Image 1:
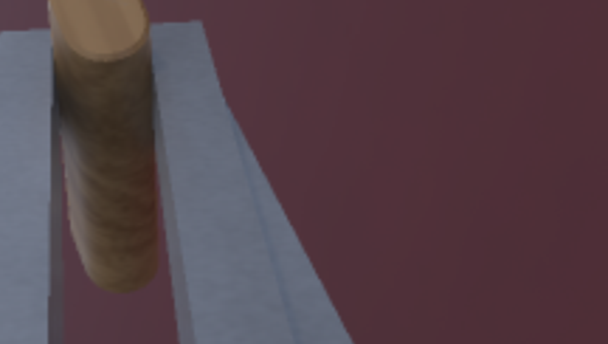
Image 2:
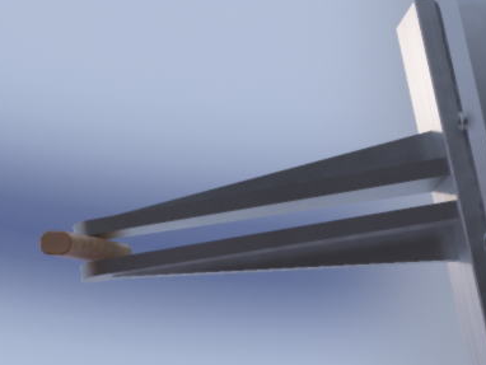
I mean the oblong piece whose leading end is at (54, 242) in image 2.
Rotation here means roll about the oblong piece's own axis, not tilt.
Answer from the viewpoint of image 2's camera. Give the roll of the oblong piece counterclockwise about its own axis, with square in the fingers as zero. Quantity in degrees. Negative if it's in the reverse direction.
-16

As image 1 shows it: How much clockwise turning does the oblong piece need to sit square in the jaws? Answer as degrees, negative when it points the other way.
16
